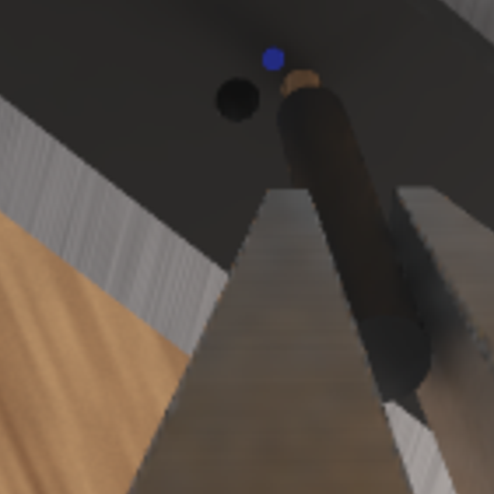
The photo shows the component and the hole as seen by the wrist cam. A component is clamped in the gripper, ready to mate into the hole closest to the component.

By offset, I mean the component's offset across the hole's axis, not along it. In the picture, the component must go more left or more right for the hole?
More left
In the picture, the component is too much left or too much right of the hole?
Too much right
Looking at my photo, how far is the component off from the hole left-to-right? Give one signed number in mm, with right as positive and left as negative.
+6 mm
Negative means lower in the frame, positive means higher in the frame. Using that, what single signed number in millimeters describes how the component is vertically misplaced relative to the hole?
+1 mm
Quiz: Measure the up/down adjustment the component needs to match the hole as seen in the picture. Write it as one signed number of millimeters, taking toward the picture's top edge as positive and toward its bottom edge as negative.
-1 mm
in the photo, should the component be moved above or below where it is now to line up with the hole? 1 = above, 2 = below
2
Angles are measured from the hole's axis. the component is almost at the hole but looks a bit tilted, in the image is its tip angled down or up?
its tip is angled up.
